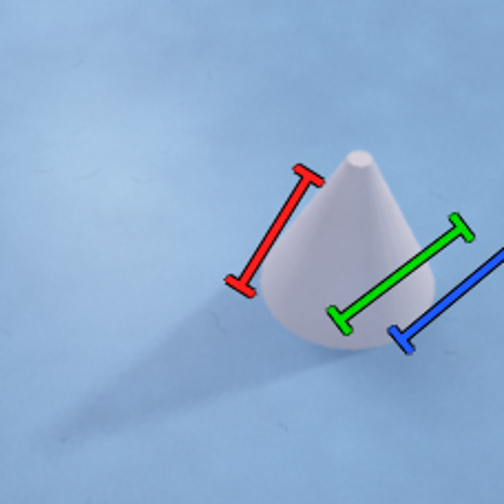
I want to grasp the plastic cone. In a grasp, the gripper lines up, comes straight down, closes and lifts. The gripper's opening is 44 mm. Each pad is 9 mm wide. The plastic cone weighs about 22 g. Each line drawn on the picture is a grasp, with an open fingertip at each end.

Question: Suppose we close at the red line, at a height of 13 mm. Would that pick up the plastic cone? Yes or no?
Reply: No
